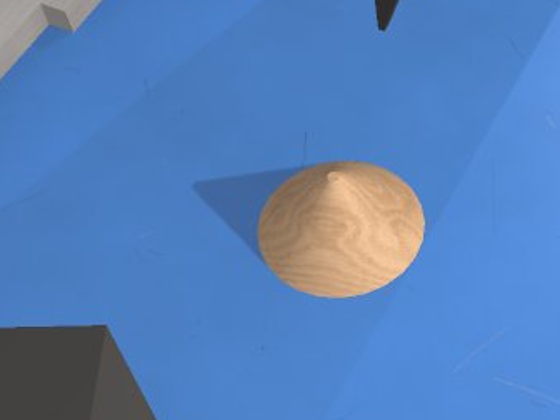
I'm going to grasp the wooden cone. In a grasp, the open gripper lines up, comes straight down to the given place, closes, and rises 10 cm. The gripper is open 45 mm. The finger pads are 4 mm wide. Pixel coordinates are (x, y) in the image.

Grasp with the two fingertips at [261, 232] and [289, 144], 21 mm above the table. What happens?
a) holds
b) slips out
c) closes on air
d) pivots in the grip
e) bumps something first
c
